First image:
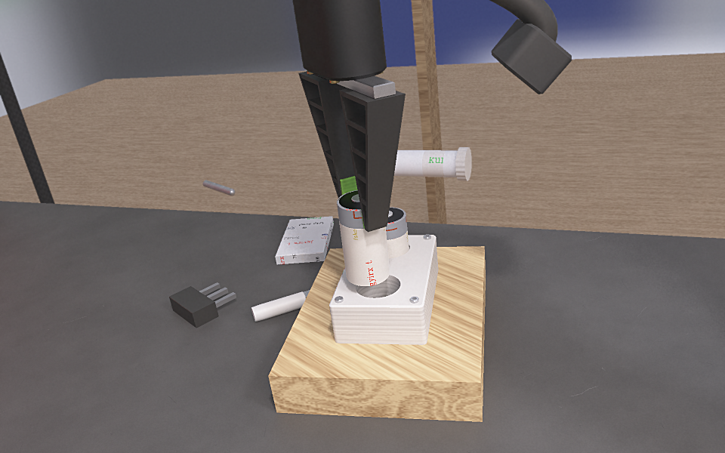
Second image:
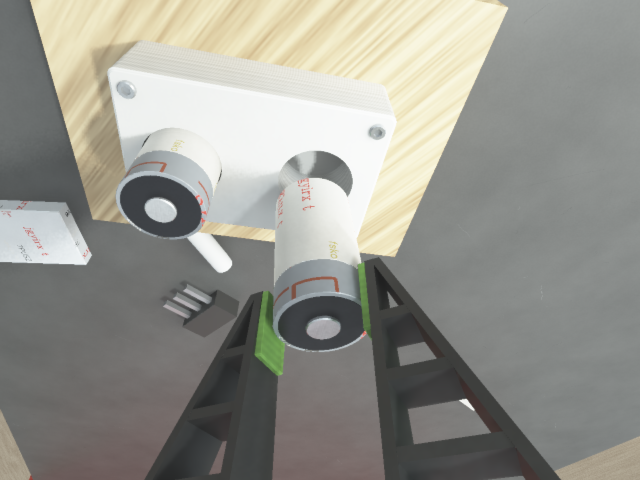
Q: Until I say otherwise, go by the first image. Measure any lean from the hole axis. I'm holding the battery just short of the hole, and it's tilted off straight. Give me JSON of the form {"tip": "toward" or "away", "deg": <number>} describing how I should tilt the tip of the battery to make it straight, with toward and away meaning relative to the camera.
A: {"tip": "toward", "deg": 3}

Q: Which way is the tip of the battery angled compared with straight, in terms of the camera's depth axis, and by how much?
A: Away from the camera, 3°

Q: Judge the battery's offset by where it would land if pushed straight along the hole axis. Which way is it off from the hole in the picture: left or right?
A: Left

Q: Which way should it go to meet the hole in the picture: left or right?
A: Right

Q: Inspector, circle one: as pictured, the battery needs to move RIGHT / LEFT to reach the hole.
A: Right

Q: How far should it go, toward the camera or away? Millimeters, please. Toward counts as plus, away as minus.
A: +1 mm

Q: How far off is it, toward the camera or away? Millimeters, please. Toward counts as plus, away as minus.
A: -1 mm
